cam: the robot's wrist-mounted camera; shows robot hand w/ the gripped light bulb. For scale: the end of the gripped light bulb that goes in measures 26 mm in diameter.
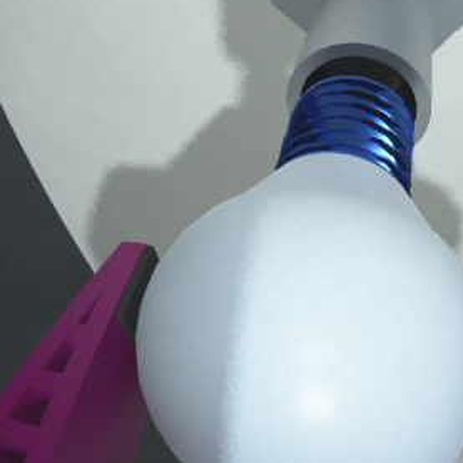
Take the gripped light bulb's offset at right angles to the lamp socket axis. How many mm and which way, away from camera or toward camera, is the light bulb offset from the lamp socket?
2.8 mm toward the camera.
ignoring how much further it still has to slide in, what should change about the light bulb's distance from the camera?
make it farther
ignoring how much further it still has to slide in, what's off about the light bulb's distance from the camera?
it's too close
